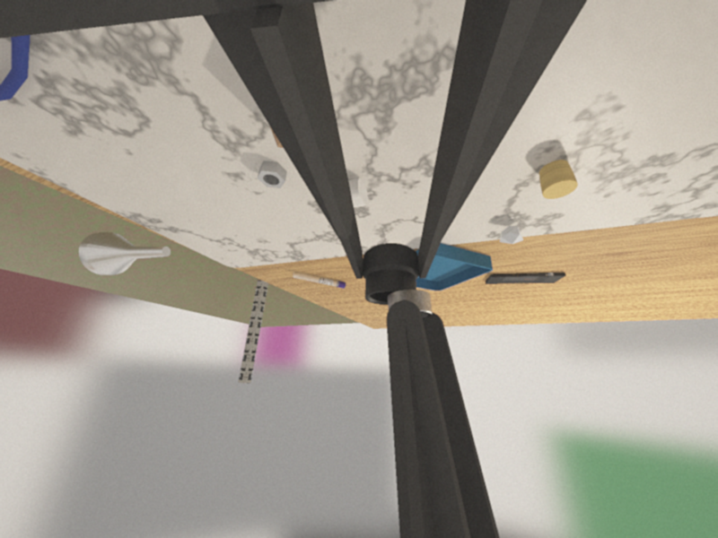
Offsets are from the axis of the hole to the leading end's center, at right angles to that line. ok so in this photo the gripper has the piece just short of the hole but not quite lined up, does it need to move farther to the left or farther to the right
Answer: farther to the left
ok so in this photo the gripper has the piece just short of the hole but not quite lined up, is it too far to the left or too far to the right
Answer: too far to the right
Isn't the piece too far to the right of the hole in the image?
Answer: Yes
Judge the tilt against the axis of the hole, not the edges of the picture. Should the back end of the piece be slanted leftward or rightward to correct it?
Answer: It should be slanted leftward.
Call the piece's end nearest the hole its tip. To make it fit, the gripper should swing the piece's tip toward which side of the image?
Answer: Right
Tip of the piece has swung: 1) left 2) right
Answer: 1
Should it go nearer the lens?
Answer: No
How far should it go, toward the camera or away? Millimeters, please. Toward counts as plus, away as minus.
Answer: -5.6 mm
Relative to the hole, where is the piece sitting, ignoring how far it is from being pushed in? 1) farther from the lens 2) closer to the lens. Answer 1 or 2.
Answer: 2
